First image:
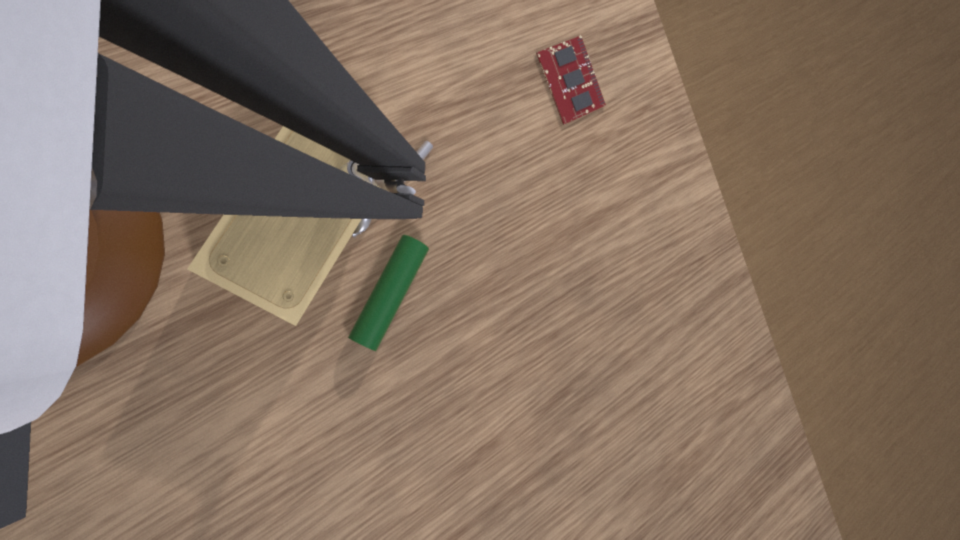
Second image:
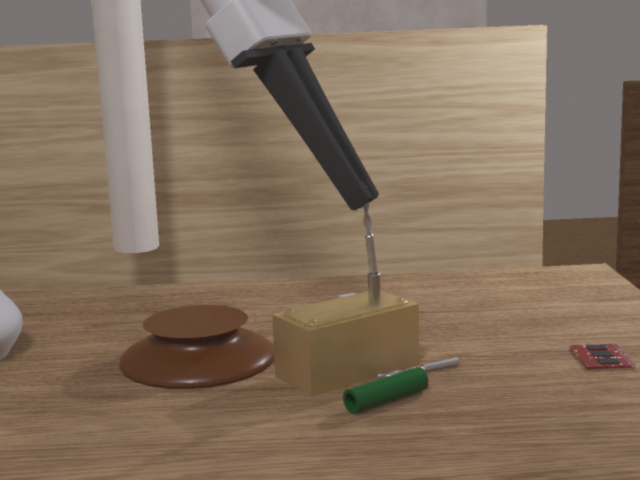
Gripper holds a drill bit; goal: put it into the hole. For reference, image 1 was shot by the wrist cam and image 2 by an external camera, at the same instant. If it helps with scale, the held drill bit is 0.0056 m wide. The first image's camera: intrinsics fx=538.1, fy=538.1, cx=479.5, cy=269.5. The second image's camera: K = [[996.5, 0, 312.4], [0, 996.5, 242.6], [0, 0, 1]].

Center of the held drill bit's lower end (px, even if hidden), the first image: (358, 169)
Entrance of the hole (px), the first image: (358, 168)
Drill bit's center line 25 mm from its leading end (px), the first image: (373, 175)
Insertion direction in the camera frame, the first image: [-0.42, -0.03, 0.91]
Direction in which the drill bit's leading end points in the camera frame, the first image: [-0.40, -0.26, 0.88]
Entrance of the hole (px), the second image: (373, 273)
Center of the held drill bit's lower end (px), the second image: (373, 272)
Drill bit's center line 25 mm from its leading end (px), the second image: (369, 239)
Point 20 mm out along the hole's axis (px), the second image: (373, 245)
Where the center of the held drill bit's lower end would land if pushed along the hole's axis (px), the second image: (373, 273)
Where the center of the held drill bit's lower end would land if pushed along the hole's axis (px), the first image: (358, 169)
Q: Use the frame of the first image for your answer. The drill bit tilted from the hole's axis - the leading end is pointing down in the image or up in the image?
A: Up
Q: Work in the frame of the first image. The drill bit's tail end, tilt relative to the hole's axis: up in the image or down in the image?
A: Down
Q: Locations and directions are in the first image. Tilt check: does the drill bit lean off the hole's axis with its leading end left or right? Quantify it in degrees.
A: 0°
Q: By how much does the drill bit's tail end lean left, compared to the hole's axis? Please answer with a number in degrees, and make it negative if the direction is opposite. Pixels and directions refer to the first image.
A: 0
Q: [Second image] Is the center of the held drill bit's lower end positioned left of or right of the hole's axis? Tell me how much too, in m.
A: 0.0001 m left
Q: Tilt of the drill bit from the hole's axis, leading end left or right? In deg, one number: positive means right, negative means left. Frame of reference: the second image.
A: 5
